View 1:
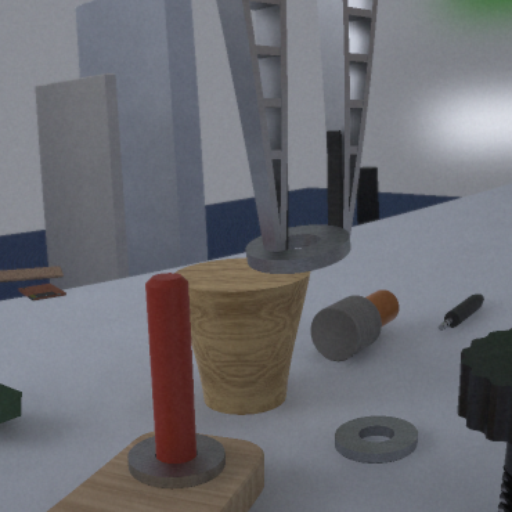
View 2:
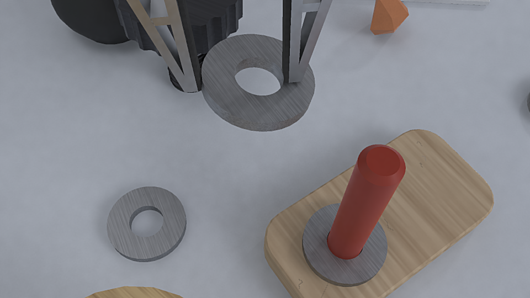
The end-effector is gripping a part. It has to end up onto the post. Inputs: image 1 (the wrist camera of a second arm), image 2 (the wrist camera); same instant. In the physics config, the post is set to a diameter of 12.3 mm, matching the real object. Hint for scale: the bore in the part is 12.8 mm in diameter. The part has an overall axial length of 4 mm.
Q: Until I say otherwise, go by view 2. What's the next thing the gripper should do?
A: Swing the part's tail end 7.5° to the left and 3.6° toward the viewer, pivoting on its lower end. Shift the part 35.7 mm to the right and 12.1 mm toward the viewer. Then push it straight on.
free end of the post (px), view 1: (166, 276)
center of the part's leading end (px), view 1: (299, 255)
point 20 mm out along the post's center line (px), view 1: (162, 207)
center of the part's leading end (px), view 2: (256, 85)
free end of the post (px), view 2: (383, 161)
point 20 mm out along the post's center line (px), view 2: (404, 115)
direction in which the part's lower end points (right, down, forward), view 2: [-0.17, 0.53, 0.83]
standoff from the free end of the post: 3.9 mm
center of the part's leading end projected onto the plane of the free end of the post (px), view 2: (256, 94)
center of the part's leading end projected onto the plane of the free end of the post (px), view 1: (299, 268)
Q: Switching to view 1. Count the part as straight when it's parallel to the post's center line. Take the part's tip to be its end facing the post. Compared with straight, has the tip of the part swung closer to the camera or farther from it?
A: farther
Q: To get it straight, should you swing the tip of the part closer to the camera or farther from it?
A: closer
